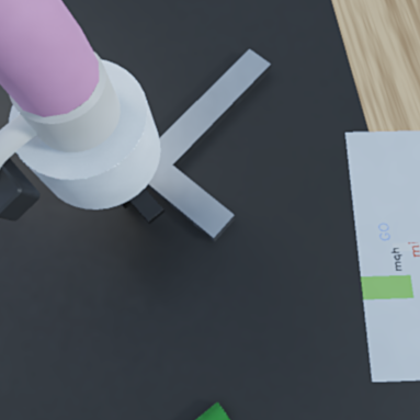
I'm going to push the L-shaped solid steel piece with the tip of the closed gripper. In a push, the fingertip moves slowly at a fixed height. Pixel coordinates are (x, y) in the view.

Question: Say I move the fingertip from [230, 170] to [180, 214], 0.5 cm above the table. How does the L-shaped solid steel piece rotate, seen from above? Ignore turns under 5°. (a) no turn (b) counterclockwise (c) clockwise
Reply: c
